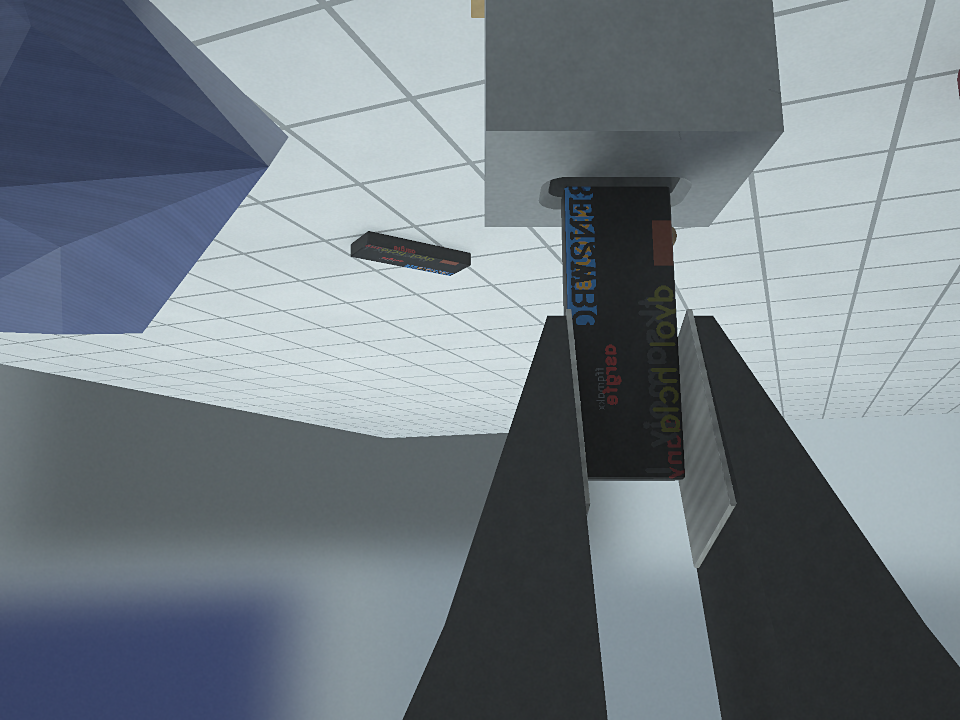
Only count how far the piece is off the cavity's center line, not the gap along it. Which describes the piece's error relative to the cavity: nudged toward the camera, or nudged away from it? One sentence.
It's nudged toward the camera.
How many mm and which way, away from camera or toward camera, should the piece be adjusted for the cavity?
1 mm away from the camera.
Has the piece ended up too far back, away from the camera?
No
